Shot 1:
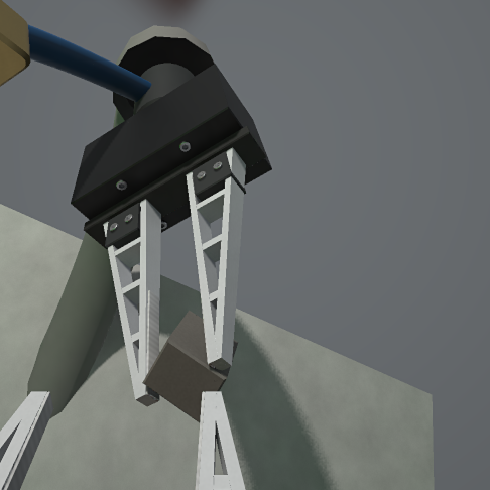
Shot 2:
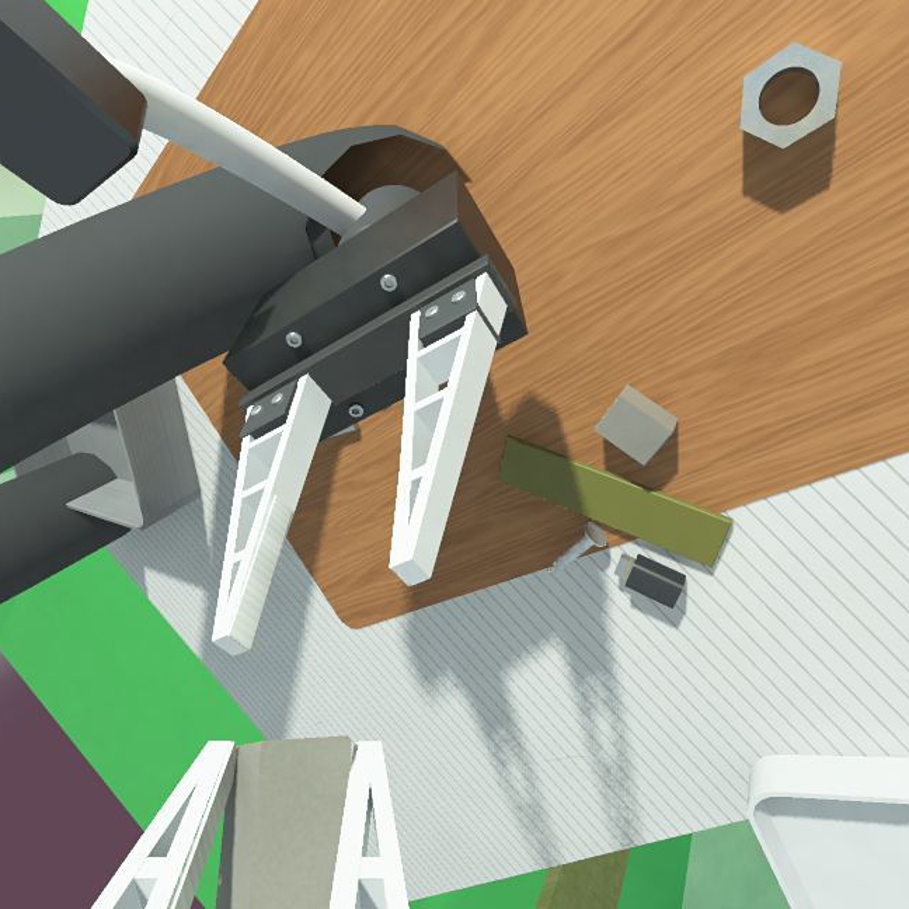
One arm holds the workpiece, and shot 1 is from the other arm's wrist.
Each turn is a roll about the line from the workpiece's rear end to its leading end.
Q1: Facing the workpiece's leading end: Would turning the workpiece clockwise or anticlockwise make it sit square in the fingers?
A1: clockwise
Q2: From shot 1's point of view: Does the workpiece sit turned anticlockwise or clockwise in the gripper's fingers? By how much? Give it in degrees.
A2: anticlockwise, 30°
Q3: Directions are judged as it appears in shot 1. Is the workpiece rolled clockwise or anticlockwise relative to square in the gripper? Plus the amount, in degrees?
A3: anticlockwise, 30°
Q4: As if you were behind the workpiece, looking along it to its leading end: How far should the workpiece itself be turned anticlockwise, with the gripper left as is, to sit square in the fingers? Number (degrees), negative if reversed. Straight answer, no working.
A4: 30
